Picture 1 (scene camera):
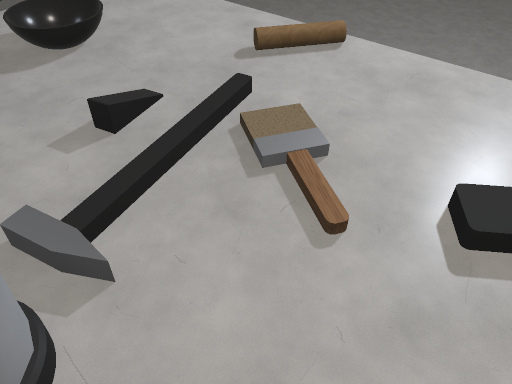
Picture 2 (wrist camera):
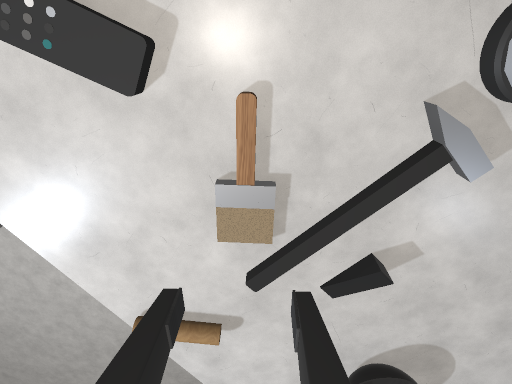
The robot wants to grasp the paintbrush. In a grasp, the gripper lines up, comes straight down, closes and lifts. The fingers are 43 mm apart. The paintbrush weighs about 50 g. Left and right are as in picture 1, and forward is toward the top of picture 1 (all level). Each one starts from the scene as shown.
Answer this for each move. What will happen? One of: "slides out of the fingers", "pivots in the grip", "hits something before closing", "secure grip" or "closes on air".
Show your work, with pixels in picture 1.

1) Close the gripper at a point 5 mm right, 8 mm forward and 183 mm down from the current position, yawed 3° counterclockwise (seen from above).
Open fingertips: (282, 182) and (329, 170)
Their height above the table: 4 mm
Way in: clear.
The fingers overlap it by 8 mm from their tips.
Width at the pads: 18 mm
Once gripped, the pads press on it head-on.
Weight: about 50 g
Center of mass: (292, 149), 35 mm horizontally from the middle of where it's gripped
The pads can hold that.
Answer: secure grip

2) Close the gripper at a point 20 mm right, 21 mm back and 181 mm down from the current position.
Open fingertips: (303, 204) and (353, 192)
Their height above the table: 6 mm
Way in: clear.
The fingers overlap it by 6 mm from their tips.
Width at the pads: 17 mm
Once gripped, the pads press on it head-on.
Weight: about 50 g
Center of mass: (292, 149), 66 mm horizontally from the middle of where it's gripped
The pads can hold that.
Answer: secure grip
